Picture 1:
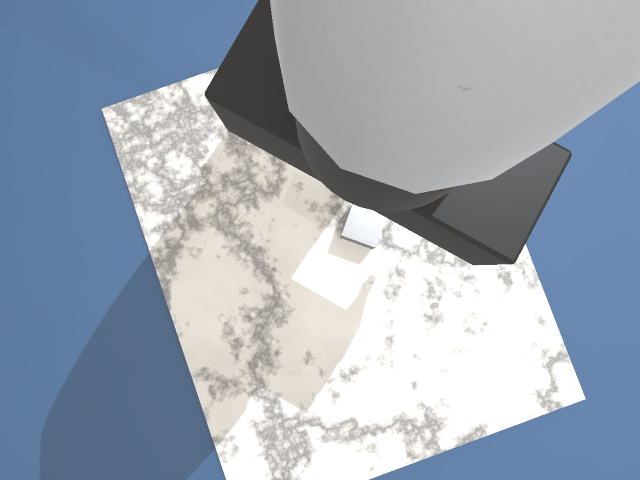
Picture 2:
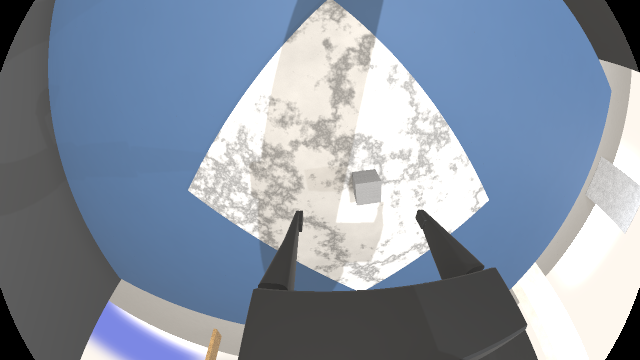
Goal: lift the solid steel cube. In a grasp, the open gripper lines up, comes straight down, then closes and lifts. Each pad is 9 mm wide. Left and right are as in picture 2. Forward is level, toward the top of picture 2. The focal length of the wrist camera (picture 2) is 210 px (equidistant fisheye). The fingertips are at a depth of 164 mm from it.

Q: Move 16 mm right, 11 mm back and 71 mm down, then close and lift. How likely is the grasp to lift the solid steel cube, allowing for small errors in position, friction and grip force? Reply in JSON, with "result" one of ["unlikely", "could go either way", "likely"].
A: {"result": "likely"}

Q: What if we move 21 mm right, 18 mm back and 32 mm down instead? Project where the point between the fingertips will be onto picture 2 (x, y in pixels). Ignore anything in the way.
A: [376, 208]

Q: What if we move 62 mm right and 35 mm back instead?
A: [419, 240]
